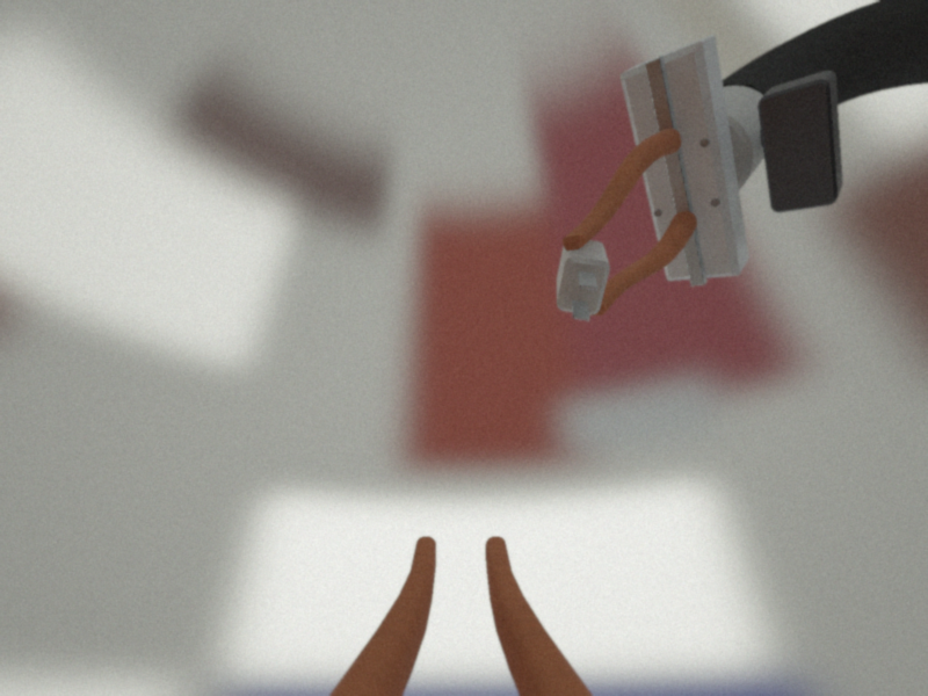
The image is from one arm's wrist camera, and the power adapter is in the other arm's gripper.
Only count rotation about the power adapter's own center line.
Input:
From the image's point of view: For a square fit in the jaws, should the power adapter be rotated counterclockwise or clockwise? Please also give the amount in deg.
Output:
27° counterclockwise
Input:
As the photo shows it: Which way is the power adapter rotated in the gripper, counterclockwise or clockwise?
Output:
clockwise
